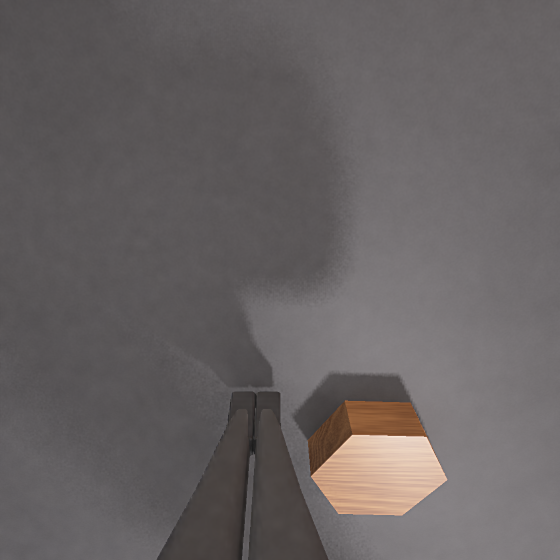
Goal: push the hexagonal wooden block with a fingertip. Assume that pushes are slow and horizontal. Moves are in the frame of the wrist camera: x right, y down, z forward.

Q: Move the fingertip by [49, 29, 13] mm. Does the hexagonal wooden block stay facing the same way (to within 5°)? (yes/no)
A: yes

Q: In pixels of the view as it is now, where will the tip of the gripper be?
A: [366, 453]

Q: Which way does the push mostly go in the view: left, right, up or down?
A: right

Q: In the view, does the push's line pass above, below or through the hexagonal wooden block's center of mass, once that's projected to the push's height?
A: Through it
